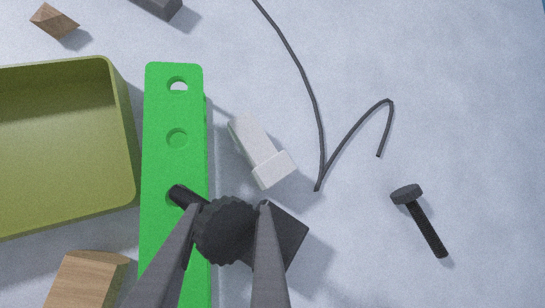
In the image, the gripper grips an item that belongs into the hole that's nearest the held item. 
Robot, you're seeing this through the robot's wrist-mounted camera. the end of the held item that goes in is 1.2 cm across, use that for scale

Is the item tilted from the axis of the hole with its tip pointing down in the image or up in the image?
Up
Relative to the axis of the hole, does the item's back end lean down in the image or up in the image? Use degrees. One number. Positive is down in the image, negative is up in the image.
17
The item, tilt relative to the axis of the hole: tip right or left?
Left
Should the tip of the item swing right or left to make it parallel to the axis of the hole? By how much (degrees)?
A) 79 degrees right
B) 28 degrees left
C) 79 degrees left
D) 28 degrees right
D
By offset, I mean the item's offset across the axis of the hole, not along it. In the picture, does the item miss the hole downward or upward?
It misses upward in the picture.
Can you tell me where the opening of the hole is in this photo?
(177,197)
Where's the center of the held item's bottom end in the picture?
(177,192)
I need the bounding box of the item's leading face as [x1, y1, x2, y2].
[168, 183, 186, 200]
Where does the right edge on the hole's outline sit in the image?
(188,197)
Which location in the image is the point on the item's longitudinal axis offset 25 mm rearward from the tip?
(191,202)
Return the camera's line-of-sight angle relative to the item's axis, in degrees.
24
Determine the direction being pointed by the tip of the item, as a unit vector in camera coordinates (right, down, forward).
[-0.64, -0.12, 0.76]
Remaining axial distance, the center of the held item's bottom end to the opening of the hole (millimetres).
Unclear when looking along the axis: roughly 0 to 10 mm. A side view would settle it.
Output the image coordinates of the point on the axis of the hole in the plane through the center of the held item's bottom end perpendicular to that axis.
(176,196)
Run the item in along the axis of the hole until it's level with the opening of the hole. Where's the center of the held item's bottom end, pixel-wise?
(178,192)
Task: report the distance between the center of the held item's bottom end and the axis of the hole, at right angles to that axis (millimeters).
3.0
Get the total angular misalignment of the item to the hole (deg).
34
